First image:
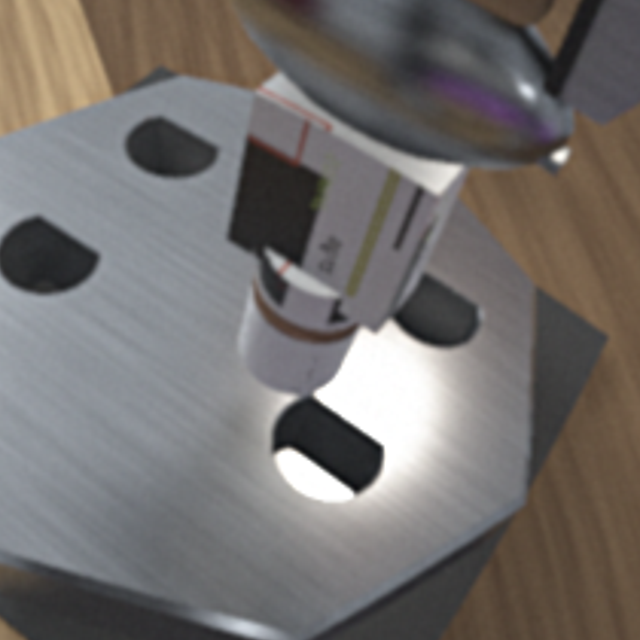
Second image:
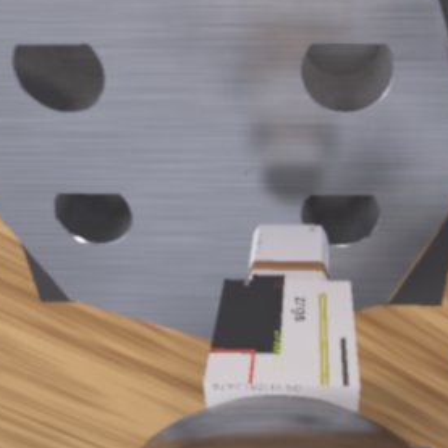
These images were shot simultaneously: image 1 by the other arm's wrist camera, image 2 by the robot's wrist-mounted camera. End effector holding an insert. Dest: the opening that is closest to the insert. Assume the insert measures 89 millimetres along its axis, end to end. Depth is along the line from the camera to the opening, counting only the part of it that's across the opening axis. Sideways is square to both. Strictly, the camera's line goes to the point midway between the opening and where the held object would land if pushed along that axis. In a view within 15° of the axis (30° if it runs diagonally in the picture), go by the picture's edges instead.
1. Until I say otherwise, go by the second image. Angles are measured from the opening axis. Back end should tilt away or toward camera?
away

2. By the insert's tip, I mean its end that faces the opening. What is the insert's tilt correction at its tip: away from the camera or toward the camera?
The tip needs 3° toward the camera.

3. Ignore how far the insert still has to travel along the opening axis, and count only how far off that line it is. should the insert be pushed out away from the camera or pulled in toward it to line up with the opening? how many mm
pushed out away from the camera, 2.8 mm

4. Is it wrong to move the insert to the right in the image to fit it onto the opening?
No

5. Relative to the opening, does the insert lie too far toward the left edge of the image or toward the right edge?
It lies too far toward the left edge.
